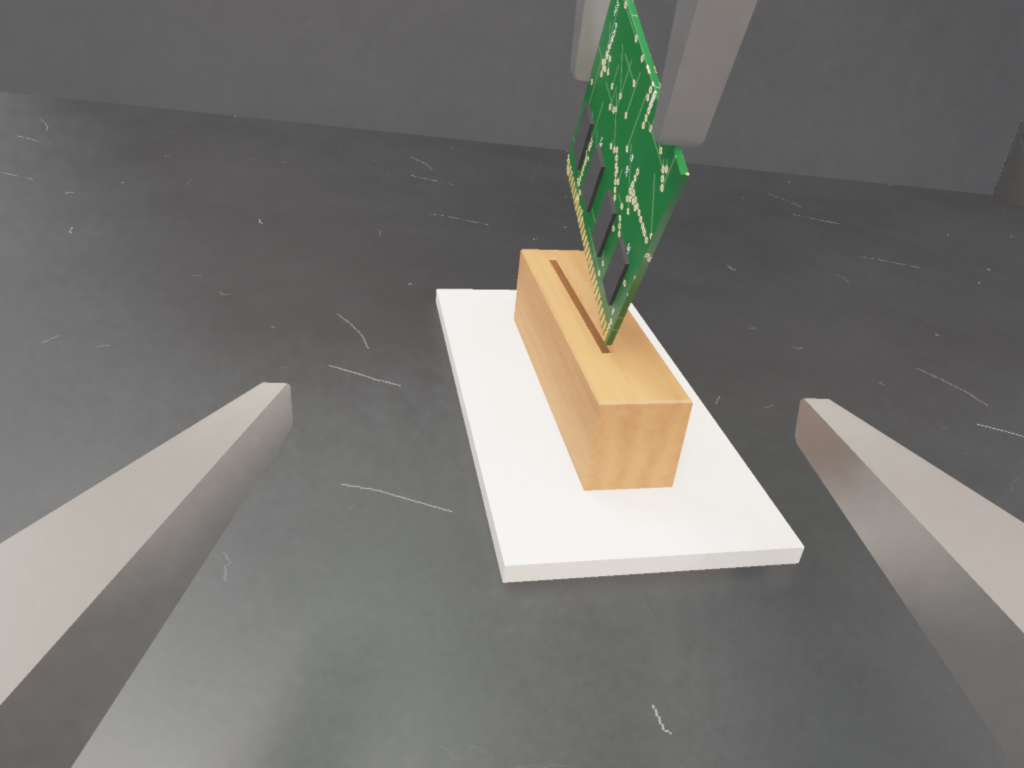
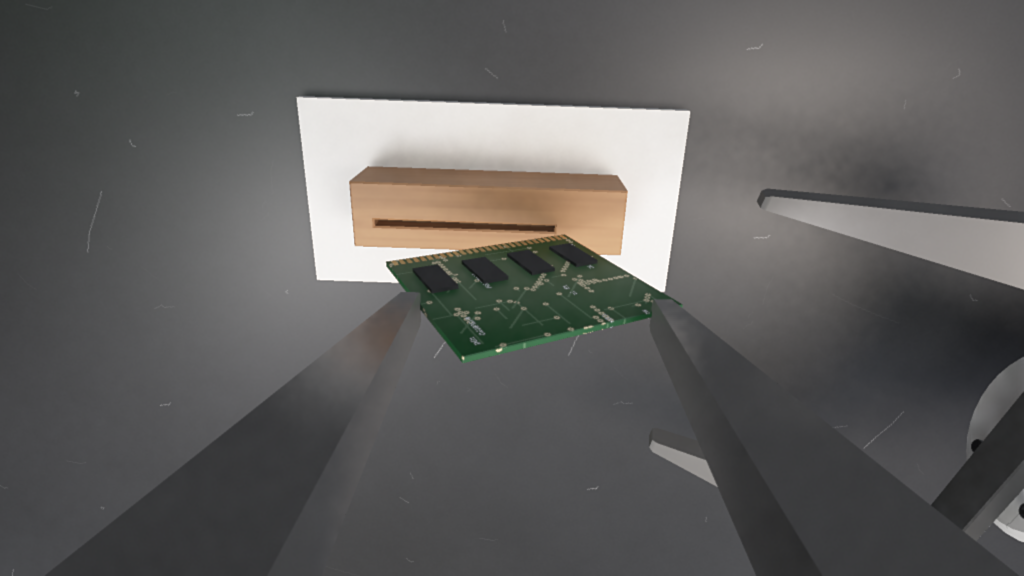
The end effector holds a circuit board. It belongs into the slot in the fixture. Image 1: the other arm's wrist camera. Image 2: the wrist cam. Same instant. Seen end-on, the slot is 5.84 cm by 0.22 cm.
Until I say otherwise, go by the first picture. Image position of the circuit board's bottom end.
[586, 249]
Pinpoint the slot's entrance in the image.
[577, 299]
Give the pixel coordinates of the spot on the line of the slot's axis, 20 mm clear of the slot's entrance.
[587, 229]
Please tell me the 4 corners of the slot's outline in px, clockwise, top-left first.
[549, 258], [556, 258], [611, 351], [602, 351]
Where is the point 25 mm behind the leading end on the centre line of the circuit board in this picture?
[611, 177]
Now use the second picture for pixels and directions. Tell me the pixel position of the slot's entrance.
[464, 226]
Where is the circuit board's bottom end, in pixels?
[481, 249]
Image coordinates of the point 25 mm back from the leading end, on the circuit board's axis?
[520, 280]
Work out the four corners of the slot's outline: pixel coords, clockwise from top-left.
[375, 219], [553, 226], [553, 232], [375, 226]
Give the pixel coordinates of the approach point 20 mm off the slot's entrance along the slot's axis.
[457, 246]
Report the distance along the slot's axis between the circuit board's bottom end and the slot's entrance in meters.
0.0170 m
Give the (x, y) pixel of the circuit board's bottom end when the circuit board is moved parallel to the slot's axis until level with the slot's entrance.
[485, 231]
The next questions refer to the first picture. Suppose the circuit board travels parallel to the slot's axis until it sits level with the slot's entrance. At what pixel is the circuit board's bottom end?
[577, 310]
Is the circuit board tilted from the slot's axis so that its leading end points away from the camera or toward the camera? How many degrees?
28° away
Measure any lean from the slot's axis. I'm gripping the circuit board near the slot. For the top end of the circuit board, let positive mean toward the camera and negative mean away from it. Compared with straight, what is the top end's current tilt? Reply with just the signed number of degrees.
28
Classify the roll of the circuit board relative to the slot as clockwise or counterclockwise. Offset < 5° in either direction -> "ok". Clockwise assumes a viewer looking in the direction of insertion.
ok
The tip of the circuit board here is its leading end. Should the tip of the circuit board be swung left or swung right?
It should be swung right.
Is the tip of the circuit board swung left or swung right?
It's swung left.
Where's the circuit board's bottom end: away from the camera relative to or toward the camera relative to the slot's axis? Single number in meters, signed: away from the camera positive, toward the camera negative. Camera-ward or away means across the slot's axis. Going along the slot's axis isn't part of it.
-0.0068
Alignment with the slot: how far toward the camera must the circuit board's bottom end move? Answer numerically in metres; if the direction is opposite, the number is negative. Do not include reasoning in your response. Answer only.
-0.0068
